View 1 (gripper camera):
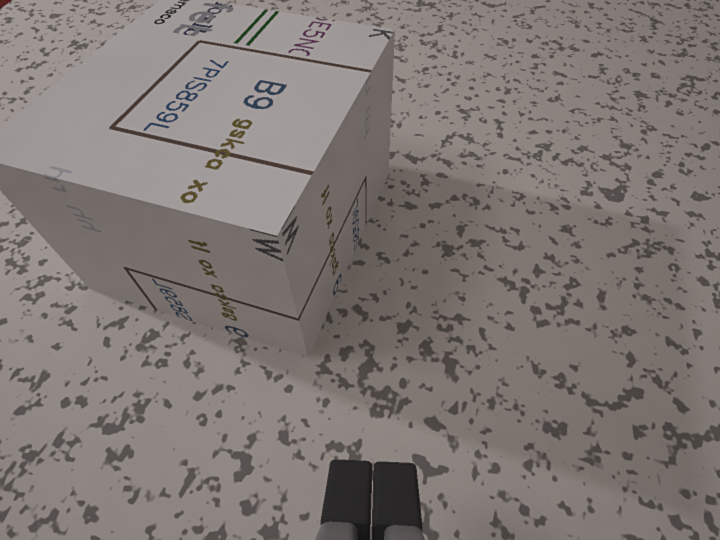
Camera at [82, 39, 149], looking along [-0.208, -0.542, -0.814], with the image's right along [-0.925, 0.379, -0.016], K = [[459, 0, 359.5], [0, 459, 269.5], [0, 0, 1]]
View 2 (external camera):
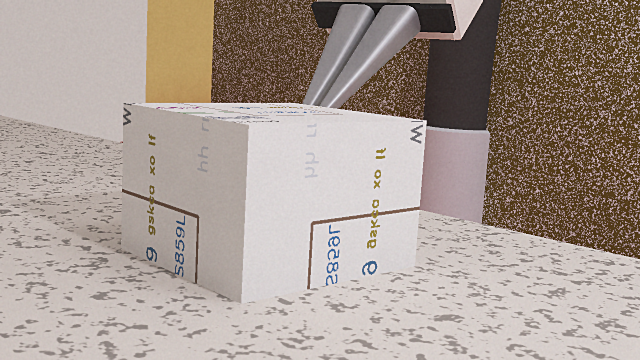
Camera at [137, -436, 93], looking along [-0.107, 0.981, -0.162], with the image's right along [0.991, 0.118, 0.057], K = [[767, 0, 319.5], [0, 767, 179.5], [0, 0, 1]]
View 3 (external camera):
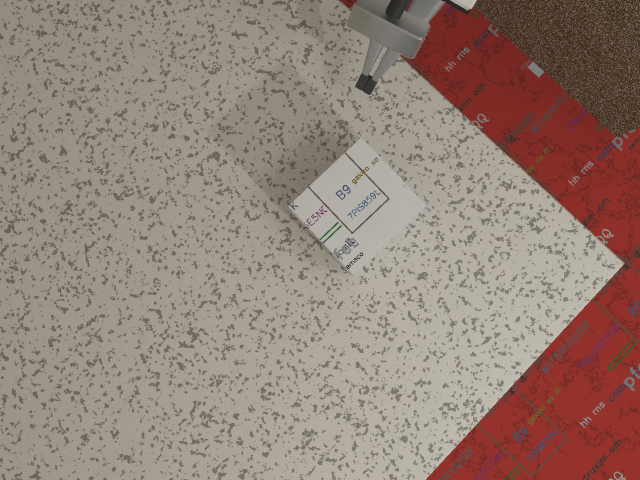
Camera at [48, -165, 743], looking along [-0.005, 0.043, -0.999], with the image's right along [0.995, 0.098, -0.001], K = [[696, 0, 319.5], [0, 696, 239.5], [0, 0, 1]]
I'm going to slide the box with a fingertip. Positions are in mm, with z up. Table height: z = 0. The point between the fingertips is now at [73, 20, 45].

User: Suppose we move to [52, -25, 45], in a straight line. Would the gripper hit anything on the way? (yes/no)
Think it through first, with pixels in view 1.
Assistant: Path of the gripper's tip: [372, 476] to [379, 278]
Height above the table: 45 mm to 45 mm
Nothing is in the way.
Answer: no
